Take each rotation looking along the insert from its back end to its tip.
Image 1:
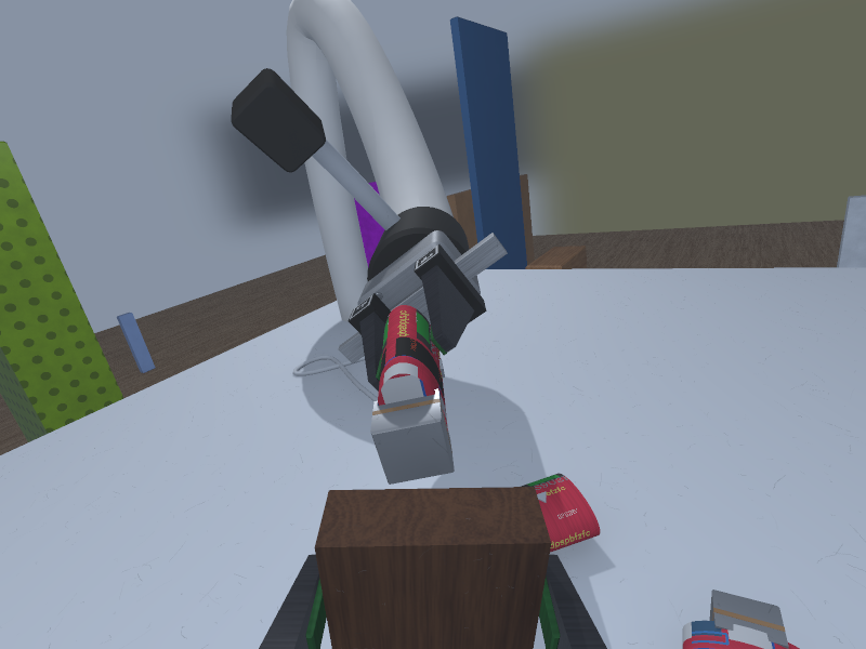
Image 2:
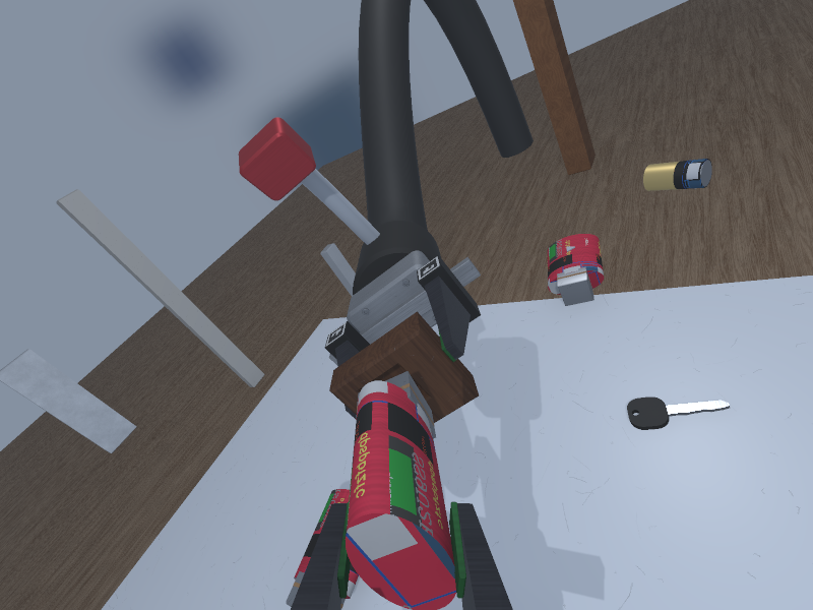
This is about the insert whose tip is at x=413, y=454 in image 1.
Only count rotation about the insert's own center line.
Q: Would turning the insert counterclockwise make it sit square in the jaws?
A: no
